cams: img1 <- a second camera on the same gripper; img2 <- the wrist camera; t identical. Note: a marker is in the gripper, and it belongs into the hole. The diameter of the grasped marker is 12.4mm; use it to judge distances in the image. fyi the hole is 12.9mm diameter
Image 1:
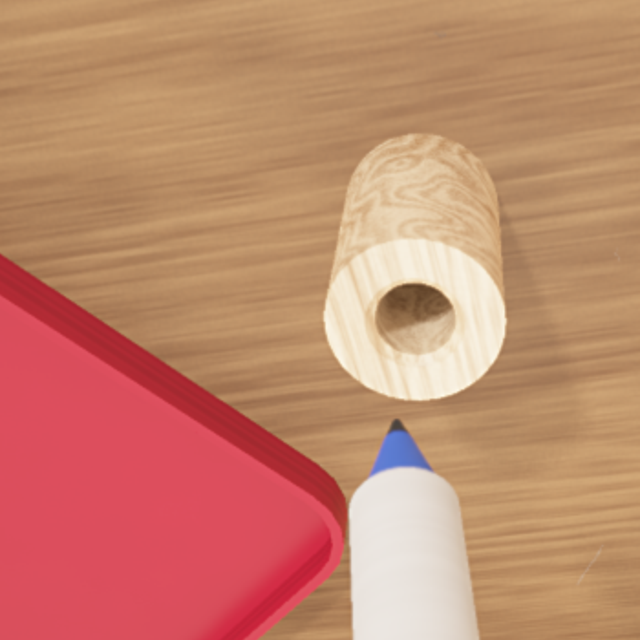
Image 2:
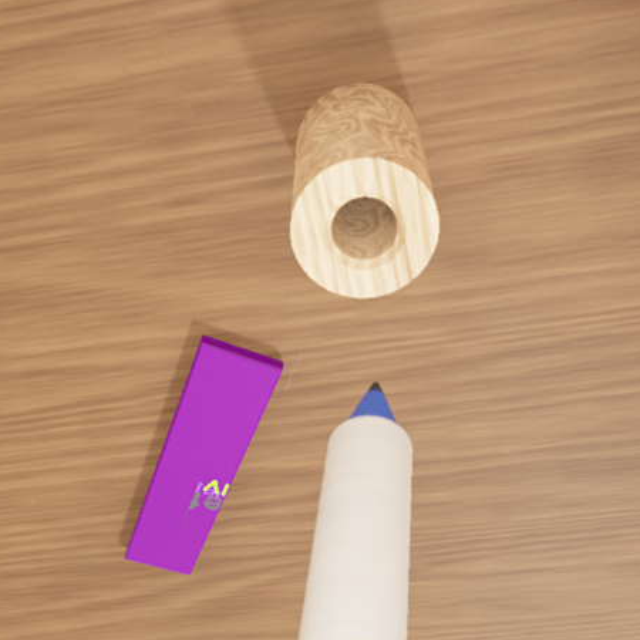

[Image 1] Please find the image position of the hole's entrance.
(415,324)

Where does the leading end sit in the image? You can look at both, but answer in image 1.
(396,422)

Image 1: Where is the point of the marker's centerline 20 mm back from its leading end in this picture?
(406,532)

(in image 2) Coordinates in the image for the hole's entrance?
(364,232)

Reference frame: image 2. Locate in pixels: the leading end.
(375,384)

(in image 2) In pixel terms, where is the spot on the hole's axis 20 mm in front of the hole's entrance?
(368,286)

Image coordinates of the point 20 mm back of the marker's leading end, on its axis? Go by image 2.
(368,465)

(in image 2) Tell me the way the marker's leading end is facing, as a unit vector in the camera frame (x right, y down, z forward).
[0.10, -0.67, 0.73]

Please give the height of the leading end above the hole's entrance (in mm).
37.3

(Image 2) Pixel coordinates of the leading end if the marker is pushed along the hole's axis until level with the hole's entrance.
(367,270)

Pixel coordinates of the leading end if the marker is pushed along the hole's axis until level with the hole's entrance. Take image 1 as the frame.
(407,277)

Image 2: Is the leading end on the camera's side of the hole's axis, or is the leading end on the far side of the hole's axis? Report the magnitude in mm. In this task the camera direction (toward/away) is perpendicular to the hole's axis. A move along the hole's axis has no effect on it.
8.0 mm to the far side

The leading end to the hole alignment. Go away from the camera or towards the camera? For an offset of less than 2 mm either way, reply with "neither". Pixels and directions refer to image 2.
towards

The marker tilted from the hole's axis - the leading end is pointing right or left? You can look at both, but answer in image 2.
right

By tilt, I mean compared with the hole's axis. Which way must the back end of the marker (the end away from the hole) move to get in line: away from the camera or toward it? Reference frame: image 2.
Away from the camera

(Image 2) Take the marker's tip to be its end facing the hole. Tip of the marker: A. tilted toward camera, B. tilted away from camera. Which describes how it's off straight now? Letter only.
B

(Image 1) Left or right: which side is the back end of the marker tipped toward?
Right

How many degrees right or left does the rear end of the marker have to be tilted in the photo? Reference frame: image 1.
6° left.
